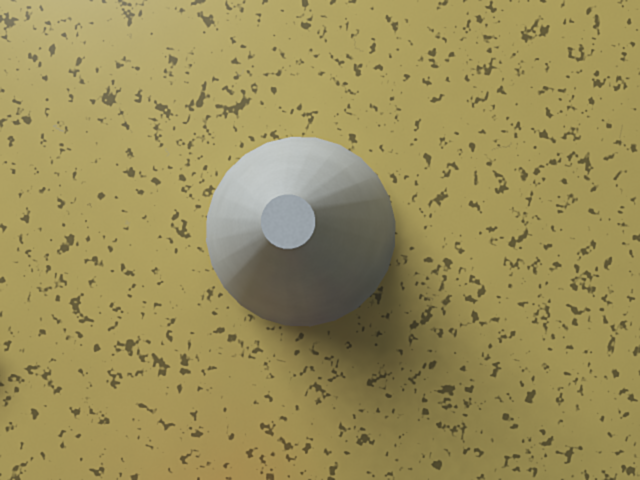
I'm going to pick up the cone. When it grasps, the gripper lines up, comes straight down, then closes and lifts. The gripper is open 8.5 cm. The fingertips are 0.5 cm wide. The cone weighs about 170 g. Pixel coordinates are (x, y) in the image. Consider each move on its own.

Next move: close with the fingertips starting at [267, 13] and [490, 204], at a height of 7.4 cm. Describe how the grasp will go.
The fingers miss it, and close on air.

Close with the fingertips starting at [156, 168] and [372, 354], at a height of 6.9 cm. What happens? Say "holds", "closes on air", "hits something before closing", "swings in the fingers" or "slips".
slips

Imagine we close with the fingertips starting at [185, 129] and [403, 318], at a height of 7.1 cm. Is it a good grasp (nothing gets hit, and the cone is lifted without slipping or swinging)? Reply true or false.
true

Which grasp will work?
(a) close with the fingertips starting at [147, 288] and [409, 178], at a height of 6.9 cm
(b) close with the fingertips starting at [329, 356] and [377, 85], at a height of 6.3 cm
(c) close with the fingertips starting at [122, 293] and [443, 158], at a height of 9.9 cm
(a)

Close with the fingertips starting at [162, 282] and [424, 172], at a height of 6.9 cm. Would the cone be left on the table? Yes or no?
No

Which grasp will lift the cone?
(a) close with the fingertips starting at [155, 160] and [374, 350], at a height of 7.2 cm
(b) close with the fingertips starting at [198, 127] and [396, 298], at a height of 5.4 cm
(b)

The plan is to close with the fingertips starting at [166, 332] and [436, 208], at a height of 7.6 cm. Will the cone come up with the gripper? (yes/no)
no
